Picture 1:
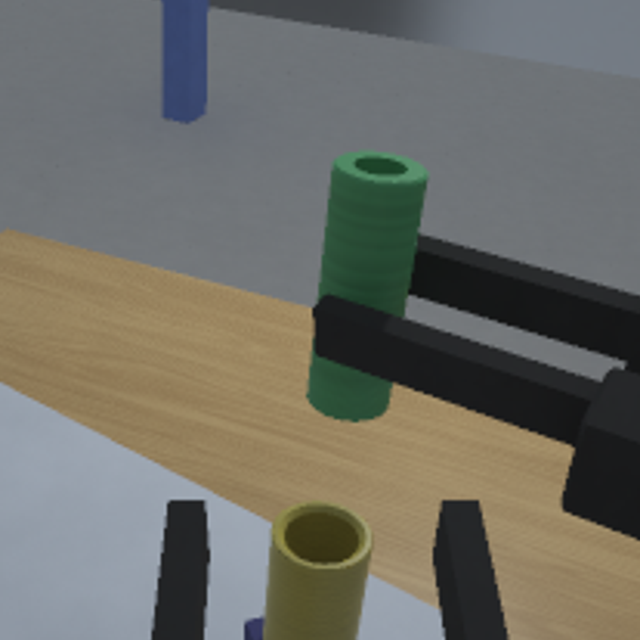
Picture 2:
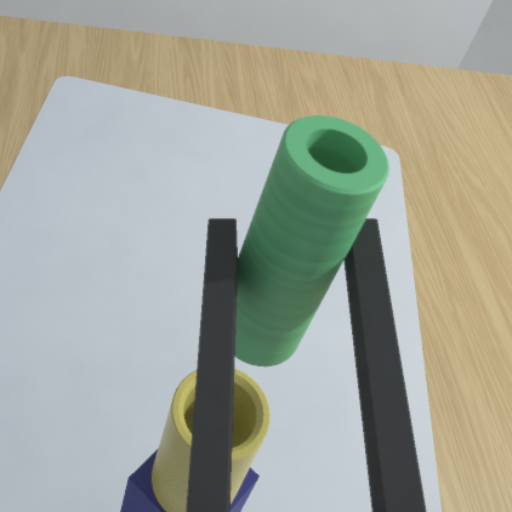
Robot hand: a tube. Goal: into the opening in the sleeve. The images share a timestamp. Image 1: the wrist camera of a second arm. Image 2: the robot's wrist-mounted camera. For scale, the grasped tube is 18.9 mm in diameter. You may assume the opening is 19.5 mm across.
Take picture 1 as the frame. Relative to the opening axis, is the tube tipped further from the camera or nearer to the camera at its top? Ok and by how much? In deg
Further, 1°
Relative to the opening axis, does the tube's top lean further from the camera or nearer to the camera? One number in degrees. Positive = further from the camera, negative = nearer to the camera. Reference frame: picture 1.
1
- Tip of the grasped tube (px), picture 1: (347, 398)
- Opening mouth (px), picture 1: (322, 533)
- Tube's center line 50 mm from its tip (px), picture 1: (378, 184)
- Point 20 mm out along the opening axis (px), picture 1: (329, 471)
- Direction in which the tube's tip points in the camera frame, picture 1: [-0.08, 0.82, 0.57]
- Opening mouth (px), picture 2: (221, 409)
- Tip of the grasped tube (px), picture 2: (258, 327)
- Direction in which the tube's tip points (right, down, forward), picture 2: [-0.25, 0.71, 0.66]
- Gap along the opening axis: 42.2 mm
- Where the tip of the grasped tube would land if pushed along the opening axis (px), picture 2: (222, 417)
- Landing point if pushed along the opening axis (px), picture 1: (330, 536)
